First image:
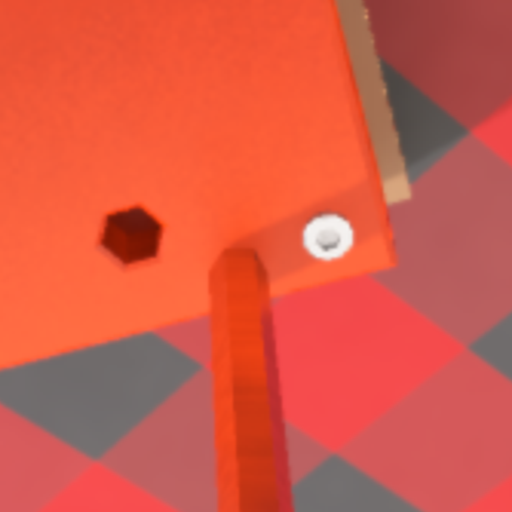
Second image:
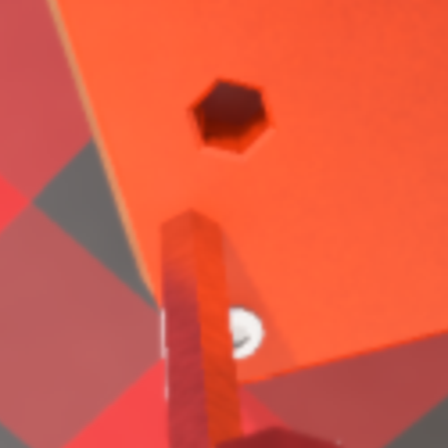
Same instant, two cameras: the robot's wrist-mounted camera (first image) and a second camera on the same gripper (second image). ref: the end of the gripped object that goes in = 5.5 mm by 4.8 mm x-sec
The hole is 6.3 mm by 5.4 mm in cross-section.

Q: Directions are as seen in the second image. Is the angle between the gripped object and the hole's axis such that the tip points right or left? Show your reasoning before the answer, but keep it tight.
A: Tip at [189, 238]
30 mm back along its center line: [203, 425]
If it were straight, that would be at [180, 420]
The difference has a component of 23.6 px right
At about 14.89 px/mm, that's 23.6 / 14.89 = 1.6 mm
Its back end leans asin(1.6 / 30) = 3° that way, so its tip points left
=> left
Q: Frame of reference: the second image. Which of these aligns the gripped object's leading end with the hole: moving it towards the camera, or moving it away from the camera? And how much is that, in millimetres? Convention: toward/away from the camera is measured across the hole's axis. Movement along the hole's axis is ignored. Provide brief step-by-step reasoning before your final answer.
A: The second image: tip at [189, 238], hole at [231, 120]
The first image: tip at [237, 270], hole at [132, 238]
Let g be the gap along the axis, d the offset away from the second image's camera, and s the offset to the right in the second image
s ≈ -3.0 mm
In the second image it looks 9.3 mm out along the axis: 0.35 g + 0.94 d + 0.02 s = 9.3
In the first image it looks 2.2 mm out along the axis: 0.45 g - 0.06 d - 0.89 s = 2.2
Solving: g = 0.3 mm, d = 9.9 mm
=> towards, 9.9 mm
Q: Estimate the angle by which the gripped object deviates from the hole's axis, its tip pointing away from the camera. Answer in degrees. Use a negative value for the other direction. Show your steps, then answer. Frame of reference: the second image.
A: If it were straight, the gripped object would be seen about 24° from end-on
It's seen about 25° from end-on
Its back end leans 25 - 24 = 1° away from the camera, so its tip points towards the camera
=> -1
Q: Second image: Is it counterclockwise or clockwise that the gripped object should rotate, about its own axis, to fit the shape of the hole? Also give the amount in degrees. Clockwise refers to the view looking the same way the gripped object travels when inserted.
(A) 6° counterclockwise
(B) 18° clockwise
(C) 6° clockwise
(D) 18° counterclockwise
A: D
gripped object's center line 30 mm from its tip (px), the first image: [249, 430]
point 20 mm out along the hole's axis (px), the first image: [124, 347]
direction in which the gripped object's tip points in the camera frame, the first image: [0.02, -0.52, 0.85]
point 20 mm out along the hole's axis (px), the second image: [230, 224]
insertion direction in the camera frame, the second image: [0.07, -0.51, 0.86]
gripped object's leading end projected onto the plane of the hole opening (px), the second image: [189, 236]
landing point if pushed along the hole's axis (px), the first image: [237, 268]
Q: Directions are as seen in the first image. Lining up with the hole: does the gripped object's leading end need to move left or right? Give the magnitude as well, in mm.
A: left, 9.9 mm
